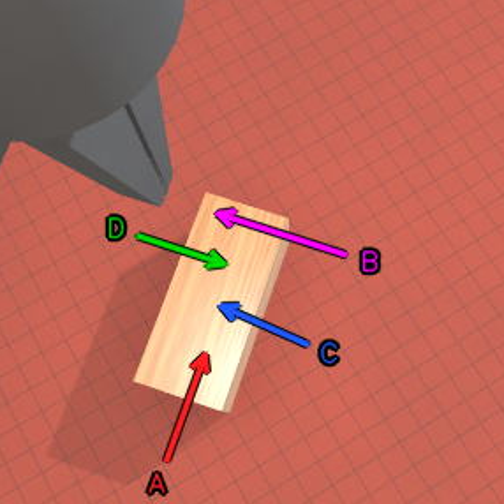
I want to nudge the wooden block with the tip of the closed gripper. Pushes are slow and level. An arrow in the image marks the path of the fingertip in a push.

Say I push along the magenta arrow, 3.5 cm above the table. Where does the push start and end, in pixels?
From [344, 254] to [218, 213]

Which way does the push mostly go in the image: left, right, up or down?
left

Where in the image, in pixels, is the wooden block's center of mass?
[218, 305]

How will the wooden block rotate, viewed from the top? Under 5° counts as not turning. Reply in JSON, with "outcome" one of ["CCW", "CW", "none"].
{"outcome": "CCW"}
